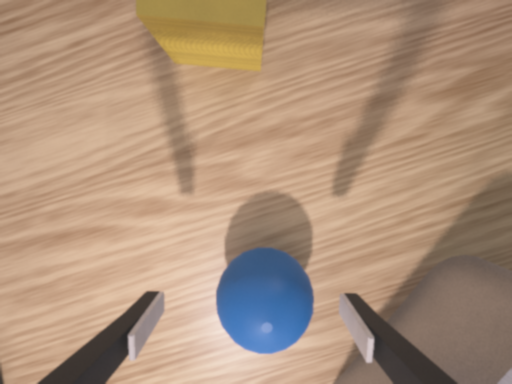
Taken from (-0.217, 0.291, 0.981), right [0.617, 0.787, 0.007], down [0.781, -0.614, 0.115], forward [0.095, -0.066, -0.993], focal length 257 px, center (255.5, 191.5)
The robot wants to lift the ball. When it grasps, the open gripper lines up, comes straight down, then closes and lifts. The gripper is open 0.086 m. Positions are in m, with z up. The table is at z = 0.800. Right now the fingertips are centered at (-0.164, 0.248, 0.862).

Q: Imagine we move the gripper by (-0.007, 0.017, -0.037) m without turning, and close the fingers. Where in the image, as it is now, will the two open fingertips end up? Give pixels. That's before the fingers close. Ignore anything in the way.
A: (198, 245) and (335, 247)

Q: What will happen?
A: A finger catches its edge, and pushes it aside.
